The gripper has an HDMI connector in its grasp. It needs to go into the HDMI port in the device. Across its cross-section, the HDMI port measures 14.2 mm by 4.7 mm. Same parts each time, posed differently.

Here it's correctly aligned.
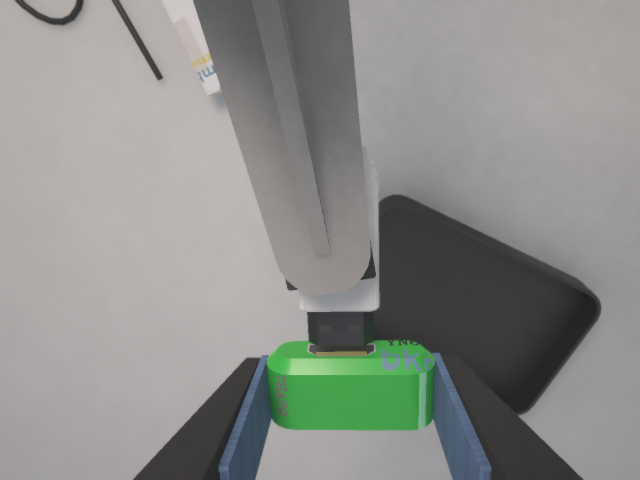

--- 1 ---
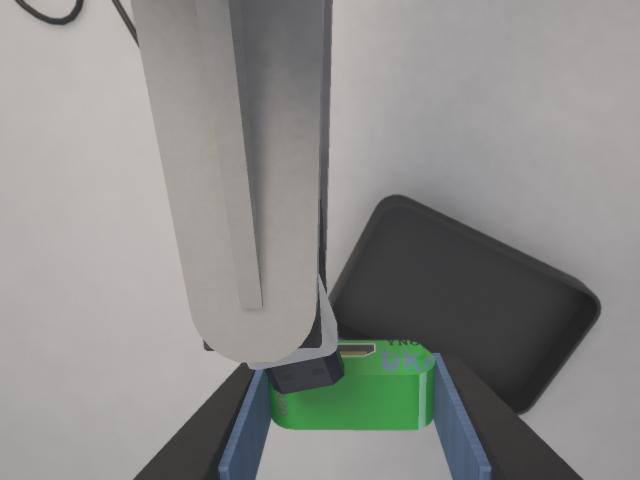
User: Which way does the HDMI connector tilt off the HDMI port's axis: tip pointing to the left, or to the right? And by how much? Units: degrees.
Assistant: right, 14 degrees

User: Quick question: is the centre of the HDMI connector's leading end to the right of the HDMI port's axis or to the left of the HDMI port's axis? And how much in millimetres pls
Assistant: left, 6.8 mm

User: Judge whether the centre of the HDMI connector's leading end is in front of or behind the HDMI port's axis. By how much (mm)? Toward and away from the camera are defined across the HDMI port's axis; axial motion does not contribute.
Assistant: in front, 14.3 mm

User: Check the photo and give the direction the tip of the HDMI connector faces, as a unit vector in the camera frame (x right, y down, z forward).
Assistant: [0.28, 0.84, 0.47]

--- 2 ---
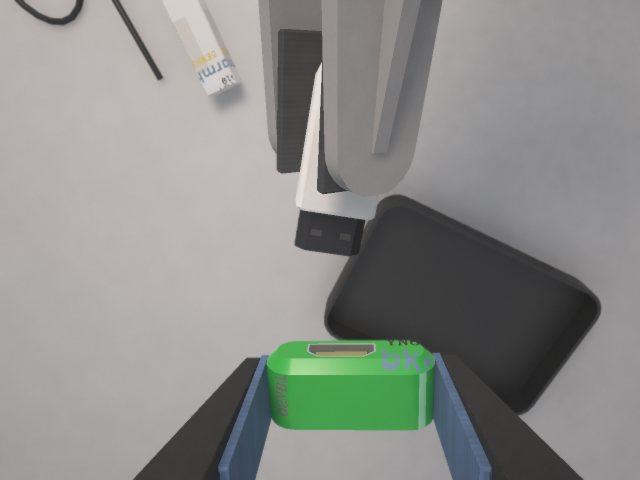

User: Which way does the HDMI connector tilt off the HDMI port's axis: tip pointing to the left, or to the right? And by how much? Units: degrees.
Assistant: left, 12 degrees

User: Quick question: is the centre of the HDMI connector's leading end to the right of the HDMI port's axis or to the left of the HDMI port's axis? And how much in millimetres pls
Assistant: left, 2.4 mm

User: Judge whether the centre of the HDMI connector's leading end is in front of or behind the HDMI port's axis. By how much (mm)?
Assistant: behind, 5.2 mm

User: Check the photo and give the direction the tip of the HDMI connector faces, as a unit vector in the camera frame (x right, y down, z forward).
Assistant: [-0.17, 0.95, 0.28]

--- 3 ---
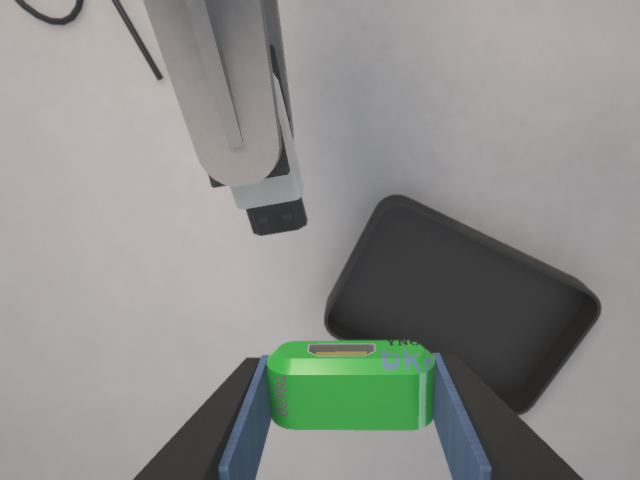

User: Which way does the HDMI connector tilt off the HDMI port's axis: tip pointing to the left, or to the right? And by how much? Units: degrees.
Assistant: right, 10 degrees

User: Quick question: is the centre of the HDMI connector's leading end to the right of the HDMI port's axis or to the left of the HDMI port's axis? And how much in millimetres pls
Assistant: left, 12.8 mm

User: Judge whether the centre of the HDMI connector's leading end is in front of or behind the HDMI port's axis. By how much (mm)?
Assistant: behind, 25.4 mm

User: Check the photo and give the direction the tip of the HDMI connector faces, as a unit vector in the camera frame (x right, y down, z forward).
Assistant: [0.21, 0.85, 0.48]
